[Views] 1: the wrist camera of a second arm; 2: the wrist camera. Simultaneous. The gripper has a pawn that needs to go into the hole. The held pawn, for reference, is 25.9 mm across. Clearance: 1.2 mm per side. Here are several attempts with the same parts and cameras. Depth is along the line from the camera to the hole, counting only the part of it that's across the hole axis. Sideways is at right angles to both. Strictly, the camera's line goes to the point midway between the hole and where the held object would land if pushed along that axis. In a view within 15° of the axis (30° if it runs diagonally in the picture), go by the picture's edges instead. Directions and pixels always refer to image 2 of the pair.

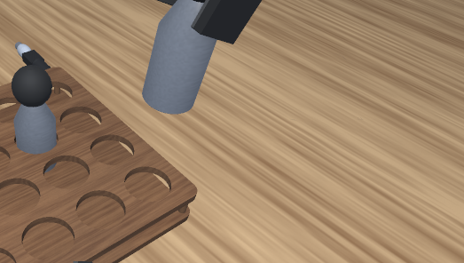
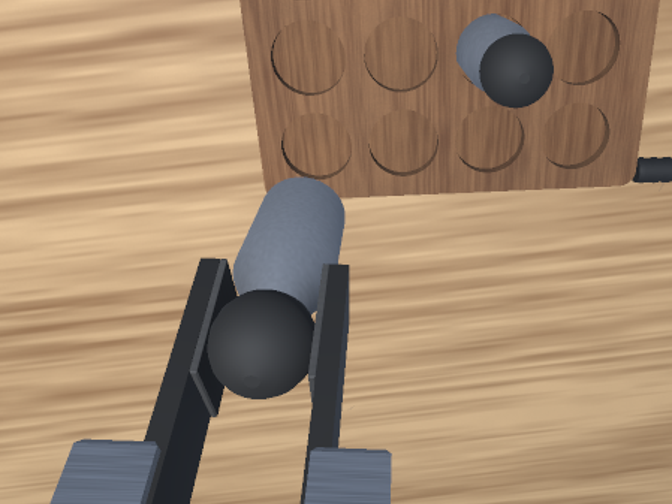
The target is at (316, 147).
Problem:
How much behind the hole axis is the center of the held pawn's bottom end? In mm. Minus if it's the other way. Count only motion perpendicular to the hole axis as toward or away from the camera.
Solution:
2.1
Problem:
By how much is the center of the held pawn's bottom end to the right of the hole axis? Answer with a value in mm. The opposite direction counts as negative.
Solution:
2.2
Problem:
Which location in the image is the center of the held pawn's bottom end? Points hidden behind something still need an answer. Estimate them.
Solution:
(303, 214)
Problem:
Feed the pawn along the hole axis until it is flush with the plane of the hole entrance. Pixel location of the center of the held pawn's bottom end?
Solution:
(320, 153)
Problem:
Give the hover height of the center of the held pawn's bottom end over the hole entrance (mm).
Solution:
59.5 mm

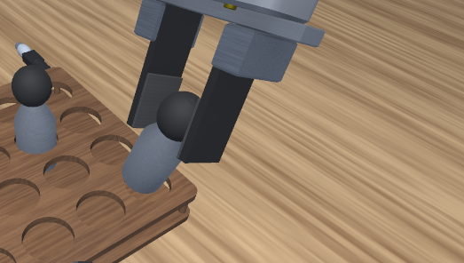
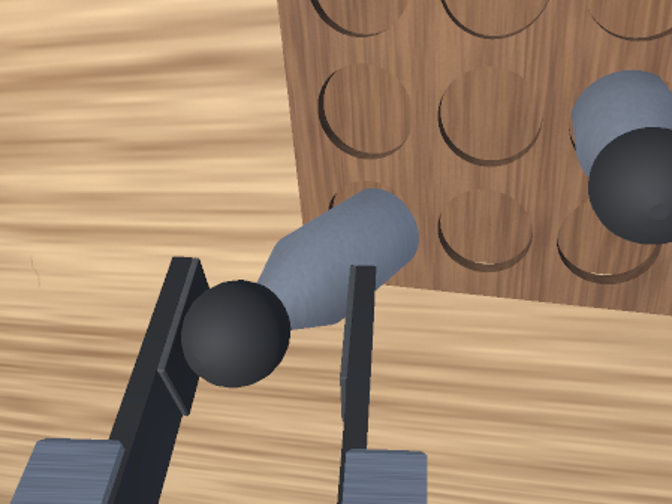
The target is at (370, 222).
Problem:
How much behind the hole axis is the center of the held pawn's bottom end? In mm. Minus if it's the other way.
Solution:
-2.9
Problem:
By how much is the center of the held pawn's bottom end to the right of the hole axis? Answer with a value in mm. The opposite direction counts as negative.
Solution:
4.0
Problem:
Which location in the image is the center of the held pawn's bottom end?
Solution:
(382, 227)
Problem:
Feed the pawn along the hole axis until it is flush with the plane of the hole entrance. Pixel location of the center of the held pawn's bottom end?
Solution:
(385, 221)
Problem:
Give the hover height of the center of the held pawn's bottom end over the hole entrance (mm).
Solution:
4.0 mm

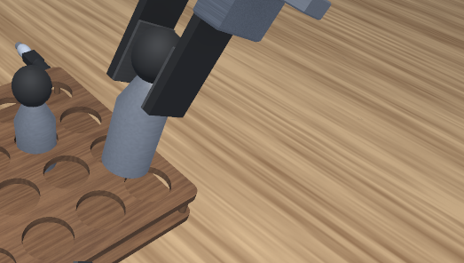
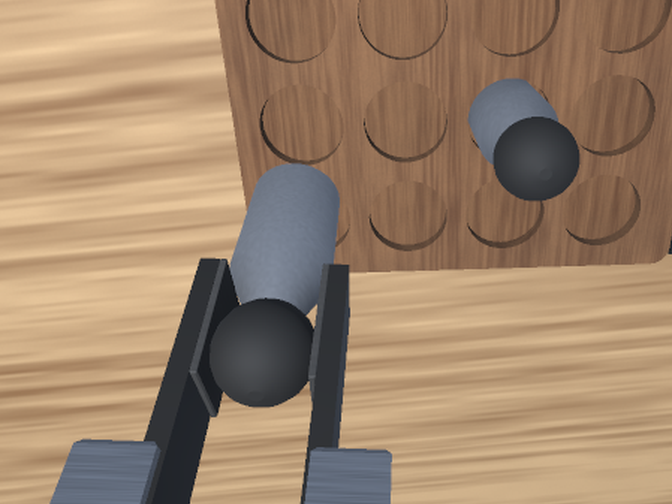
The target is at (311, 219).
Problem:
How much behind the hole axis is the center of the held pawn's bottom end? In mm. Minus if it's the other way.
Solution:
-19.0
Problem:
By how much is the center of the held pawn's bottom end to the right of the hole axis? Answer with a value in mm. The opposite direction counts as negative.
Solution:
-6.6
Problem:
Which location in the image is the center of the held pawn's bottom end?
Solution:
(297, 199)
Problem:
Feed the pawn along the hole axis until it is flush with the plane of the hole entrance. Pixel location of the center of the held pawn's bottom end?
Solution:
(309, 167)
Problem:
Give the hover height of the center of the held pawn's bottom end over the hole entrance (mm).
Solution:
27.3 mm

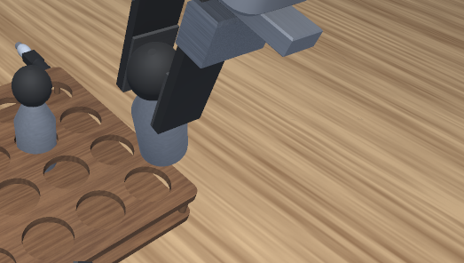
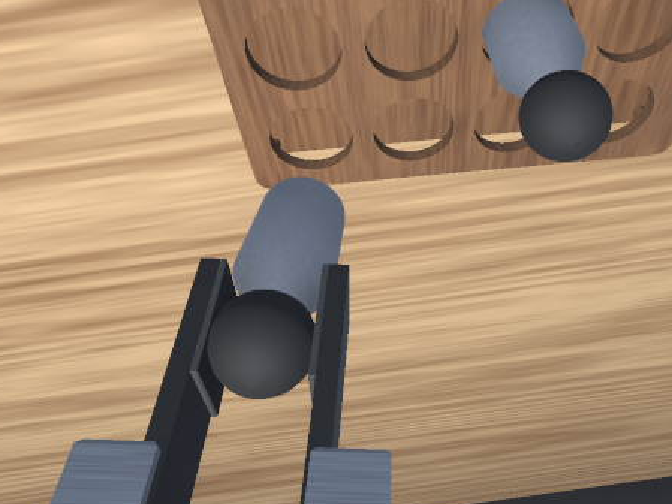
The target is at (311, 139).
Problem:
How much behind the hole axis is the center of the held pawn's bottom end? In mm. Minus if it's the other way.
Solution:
3.2
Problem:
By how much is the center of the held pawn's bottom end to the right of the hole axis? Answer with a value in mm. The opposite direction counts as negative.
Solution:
-2.2
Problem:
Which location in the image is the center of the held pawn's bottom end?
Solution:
(303, 214)
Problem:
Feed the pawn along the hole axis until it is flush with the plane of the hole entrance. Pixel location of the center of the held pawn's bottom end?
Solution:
(305, 146)
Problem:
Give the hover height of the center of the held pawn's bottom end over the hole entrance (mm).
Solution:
31.1 mm

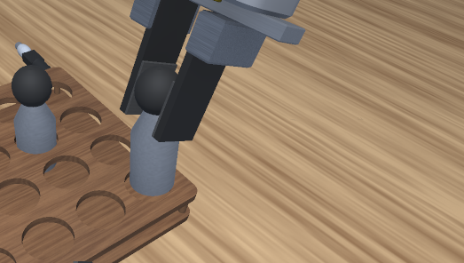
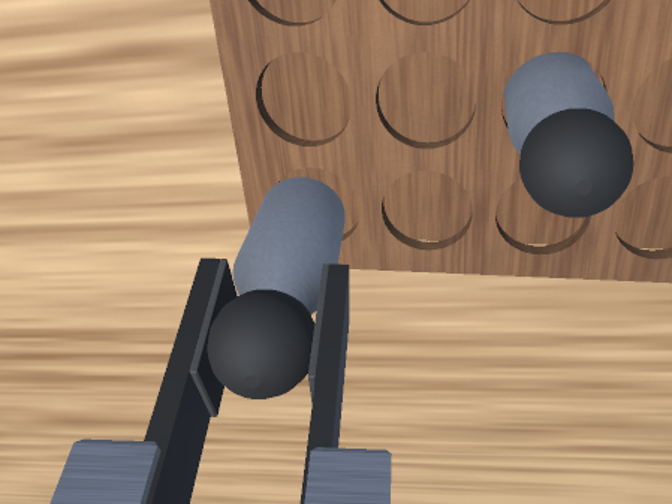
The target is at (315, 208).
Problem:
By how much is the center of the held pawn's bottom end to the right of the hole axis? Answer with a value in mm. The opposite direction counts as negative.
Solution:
-2.4
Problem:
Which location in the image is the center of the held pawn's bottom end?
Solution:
(303, 214)
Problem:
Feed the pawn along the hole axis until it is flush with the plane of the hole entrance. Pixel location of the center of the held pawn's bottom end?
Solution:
(307, 207)
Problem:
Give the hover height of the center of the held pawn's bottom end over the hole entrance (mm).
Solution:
4.5 mm

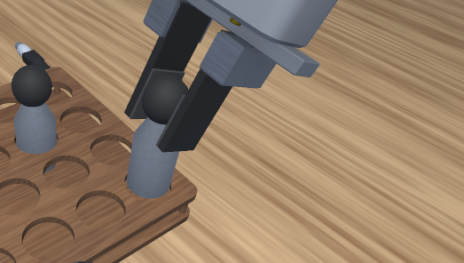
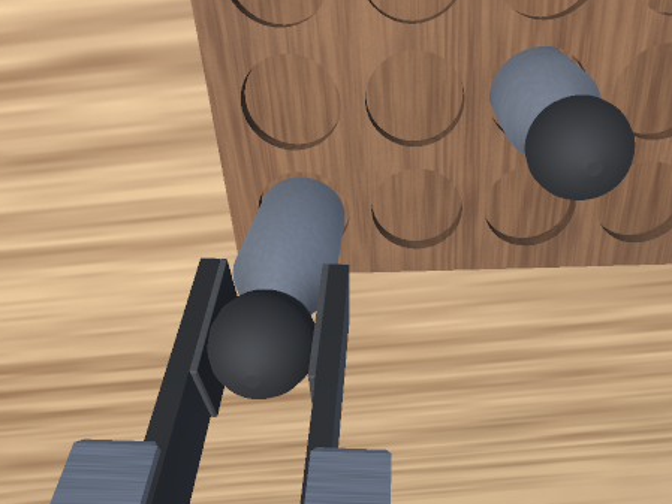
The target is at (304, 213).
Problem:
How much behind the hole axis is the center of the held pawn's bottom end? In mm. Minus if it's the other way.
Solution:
0.0
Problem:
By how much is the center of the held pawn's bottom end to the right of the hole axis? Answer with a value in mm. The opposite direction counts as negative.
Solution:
0.0
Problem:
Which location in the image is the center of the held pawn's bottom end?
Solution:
(303, 214)
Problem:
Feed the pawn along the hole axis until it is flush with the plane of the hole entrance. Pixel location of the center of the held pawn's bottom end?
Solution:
(304, 213)
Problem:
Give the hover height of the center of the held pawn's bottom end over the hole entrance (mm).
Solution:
0.8 mm
